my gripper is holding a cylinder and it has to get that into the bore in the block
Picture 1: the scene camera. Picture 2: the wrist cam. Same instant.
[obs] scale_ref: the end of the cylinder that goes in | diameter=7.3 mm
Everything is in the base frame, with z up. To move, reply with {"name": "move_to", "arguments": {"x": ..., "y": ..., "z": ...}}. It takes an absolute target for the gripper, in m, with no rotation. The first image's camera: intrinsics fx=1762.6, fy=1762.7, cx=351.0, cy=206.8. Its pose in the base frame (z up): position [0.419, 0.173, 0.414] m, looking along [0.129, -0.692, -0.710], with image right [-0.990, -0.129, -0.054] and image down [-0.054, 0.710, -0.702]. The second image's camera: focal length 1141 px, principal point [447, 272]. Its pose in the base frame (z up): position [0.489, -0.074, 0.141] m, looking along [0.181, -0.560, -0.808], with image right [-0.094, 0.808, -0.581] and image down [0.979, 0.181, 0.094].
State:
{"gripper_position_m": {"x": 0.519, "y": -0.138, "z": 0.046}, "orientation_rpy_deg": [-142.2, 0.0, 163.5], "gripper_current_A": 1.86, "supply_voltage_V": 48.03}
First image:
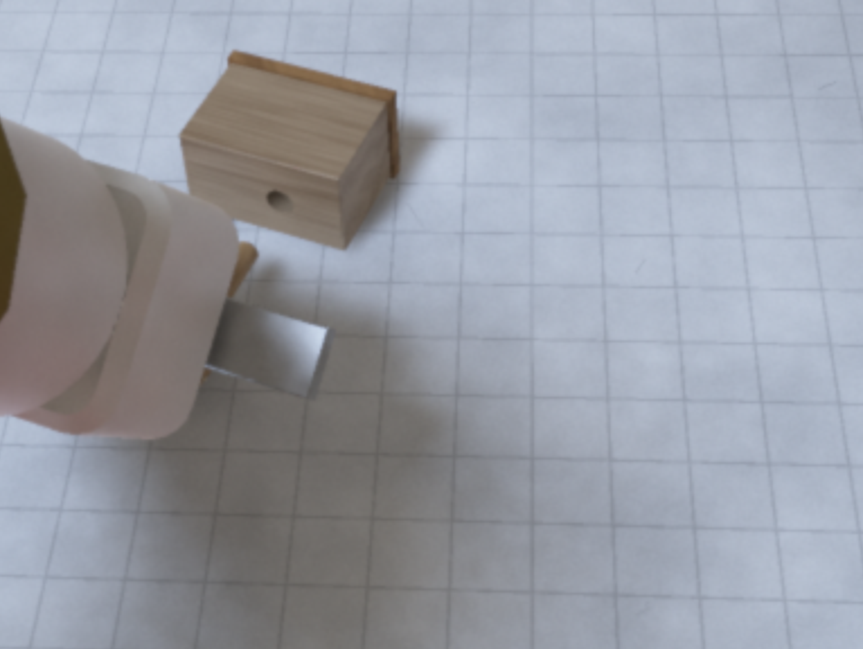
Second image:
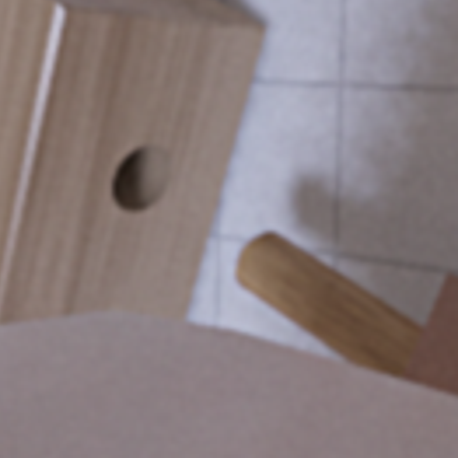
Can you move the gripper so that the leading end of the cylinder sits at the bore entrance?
{"name": "move_to", "arguments": {"x": 0.513, "y": -0.157, "z": 0.046}}
